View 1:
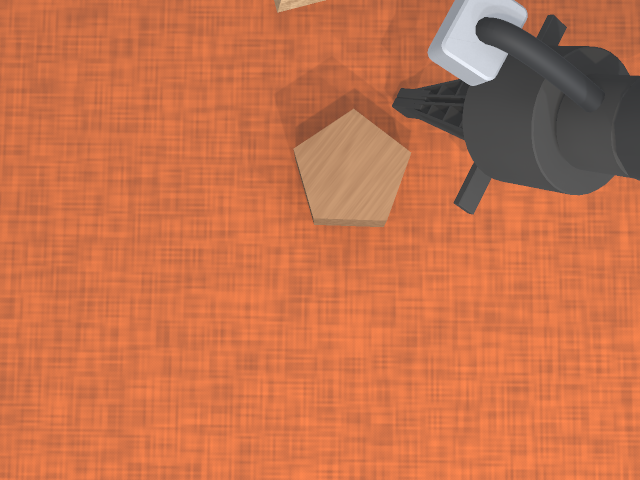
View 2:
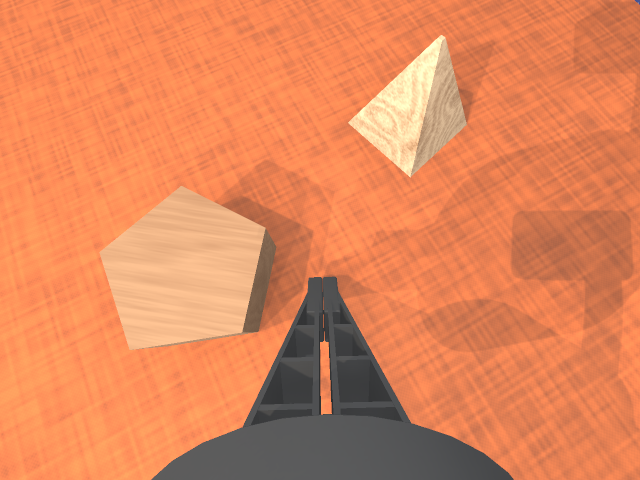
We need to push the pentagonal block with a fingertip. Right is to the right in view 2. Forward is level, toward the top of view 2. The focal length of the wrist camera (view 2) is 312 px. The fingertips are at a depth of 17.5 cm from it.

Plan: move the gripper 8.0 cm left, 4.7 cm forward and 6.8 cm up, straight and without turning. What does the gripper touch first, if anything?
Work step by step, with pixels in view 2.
Path of the gripper's tip: (322, 290) to (117, 149)
Height above the table: 0.7 cm to 7.5 cm
After 3.1 cm, a finger hits the pentagonal block at (263, 248).
Answer: The pentagonal block
